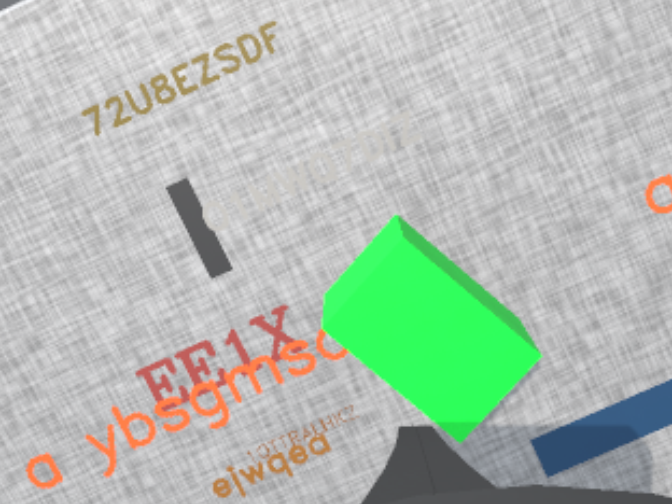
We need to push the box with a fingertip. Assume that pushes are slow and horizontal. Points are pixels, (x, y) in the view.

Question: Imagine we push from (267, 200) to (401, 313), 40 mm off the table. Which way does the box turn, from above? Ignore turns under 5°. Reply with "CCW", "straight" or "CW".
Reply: straight
